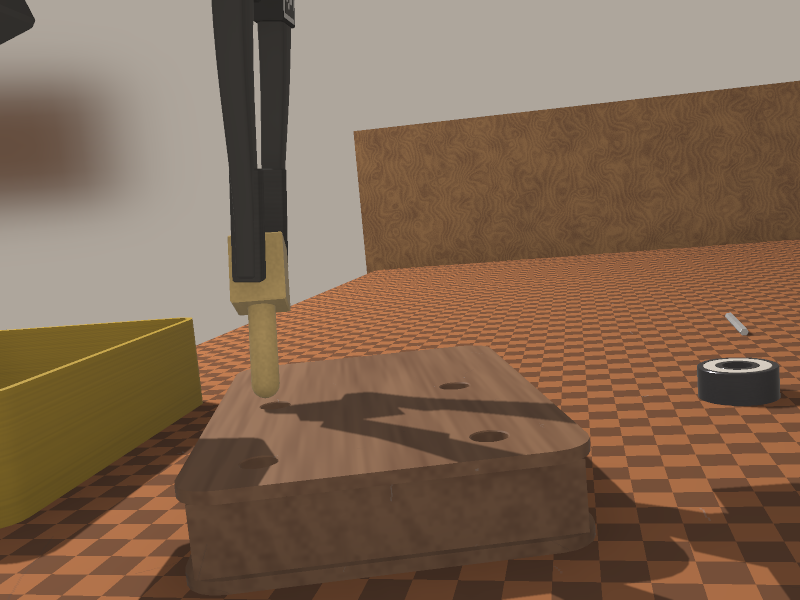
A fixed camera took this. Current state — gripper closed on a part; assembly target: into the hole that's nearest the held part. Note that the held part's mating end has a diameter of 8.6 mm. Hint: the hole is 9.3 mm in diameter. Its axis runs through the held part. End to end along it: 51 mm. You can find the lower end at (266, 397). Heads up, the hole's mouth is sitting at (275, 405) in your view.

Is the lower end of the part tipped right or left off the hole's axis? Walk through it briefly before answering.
Lower end at (266, 397)
30 mm back along its center line: (261, 303)
If it were straight, that would be at (255, 300)
The difference has a component of 5.6 px right
At about 3.29 px/mm, that's 5.6 / 3.29 = 1.7 mm
Its back end leans asin(1.7 / 30) = 3° that way, so its lower end points left
Final answer: left

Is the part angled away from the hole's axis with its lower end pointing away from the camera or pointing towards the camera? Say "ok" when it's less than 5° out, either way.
towards

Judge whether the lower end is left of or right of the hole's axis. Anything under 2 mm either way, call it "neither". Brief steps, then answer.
Lower end at (266, 397), hole at (275, 405)
Gap along the axis ≈ 3.4 mm
Pushed straight in, it lands at (267, 408)
Its miss has a component of 8.4 px left
Scale that way ≈ 3.29 px/mm
Offset = 8.4 / 3.29 = 2.6 mm
Final answer: left
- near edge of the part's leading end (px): (266, 396)
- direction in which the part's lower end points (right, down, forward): [0.10, 0.96, -0.26]
